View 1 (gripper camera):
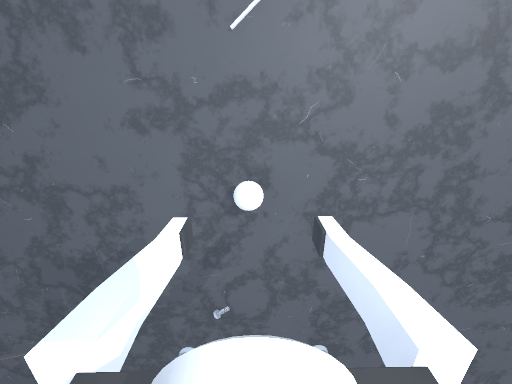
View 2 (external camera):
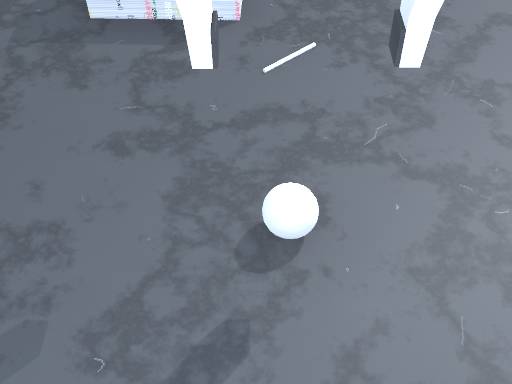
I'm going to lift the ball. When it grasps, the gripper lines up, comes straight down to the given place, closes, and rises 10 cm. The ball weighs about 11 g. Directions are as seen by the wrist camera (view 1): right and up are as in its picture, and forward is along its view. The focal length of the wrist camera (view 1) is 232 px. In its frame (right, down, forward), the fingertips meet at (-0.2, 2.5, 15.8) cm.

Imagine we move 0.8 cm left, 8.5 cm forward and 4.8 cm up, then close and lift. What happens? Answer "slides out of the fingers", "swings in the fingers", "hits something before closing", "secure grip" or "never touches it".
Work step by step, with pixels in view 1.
Open fingertips: (207, 170) and (285, 169)
Their height above the table: 1.4 cm
Way in: clear.
Between the pads: nothing. They close 0.3 cm to the side of it.
Answer: never touches it

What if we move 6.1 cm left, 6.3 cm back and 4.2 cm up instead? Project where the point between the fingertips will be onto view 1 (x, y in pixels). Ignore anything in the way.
(103, 151)

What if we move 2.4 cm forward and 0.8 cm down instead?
(253, 233)

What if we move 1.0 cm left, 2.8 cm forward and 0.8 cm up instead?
(240, 213)

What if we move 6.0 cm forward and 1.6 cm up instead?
(253, 201)
